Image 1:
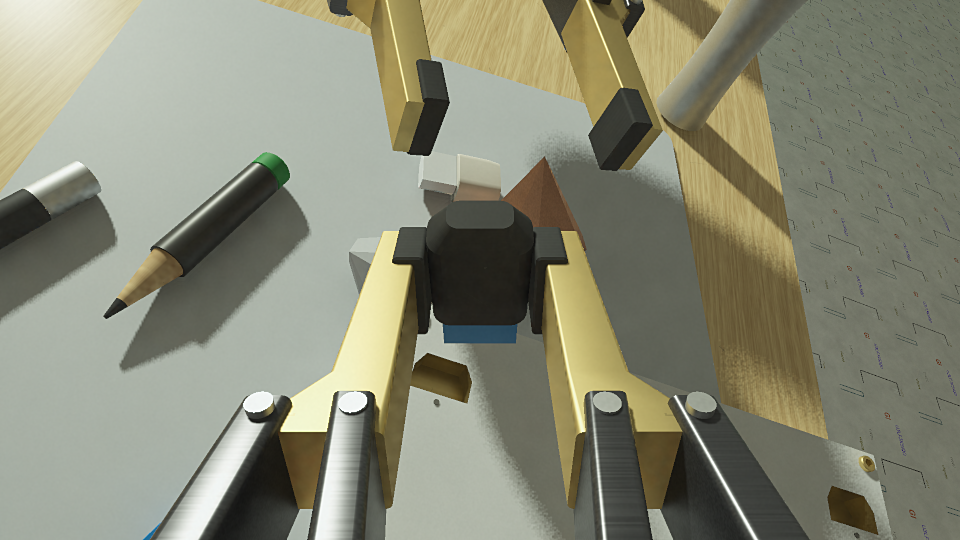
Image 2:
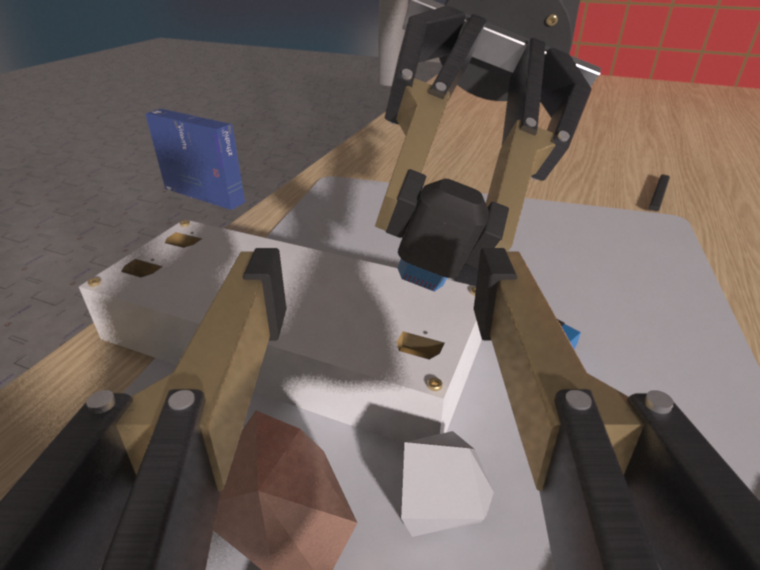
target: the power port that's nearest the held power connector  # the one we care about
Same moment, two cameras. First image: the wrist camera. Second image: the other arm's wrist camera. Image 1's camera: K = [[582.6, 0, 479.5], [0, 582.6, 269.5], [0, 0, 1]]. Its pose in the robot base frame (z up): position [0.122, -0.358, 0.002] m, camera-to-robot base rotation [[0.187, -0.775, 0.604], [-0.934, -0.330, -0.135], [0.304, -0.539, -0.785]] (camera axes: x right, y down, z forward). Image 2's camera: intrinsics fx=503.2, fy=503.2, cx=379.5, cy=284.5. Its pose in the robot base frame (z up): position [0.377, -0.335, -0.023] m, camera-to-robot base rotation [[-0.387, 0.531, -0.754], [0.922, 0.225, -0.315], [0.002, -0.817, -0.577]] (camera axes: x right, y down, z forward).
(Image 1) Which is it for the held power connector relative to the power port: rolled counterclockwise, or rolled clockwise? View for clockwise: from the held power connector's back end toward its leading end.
counterclockwise
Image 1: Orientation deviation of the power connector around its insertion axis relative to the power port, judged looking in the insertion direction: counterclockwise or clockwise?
counterclockwise
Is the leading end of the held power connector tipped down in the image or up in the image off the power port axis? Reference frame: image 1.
down
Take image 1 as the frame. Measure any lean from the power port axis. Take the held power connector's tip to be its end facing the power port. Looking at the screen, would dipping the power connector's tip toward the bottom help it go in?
No
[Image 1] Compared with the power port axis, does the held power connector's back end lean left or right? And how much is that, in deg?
left, 18 degrees
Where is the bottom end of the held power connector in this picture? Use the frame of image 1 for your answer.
x=480, y=325
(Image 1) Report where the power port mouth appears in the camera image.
x=442, y=376
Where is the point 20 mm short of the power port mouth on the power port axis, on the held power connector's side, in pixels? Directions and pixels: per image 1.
x=458, y=351
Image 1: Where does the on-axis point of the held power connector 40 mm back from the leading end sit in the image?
x=480, y=226
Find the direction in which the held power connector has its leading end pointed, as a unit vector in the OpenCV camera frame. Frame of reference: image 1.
[0.00, 0.66, 0.75]
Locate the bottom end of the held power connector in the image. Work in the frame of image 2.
x=420, y=275
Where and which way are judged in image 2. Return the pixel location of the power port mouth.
x=418, y=345
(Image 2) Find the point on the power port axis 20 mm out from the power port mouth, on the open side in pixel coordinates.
x=421, y=311
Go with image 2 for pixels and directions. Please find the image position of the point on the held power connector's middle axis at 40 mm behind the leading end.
x=457, y=199
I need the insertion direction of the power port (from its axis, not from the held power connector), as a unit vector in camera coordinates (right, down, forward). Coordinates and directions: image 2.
[0.00, 0.82, 0.58]
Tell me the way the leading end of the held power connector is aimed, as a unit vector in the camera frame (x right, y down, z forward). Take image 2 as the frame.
[-0.27, 0.67, 0.69]
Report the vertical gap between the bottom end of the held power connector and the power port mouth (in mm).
38.4 mm
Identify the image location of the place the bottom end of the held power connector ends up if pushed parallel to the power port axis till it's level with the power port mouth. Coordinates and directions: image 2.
x=416, y=345
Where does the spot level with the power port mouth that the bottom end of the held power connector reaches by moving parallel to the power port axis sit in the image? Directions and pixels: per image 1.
x=445, y=377
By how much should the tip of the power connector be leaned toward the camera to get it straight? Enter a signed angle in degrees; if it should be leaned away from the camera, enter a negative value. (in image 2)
9°
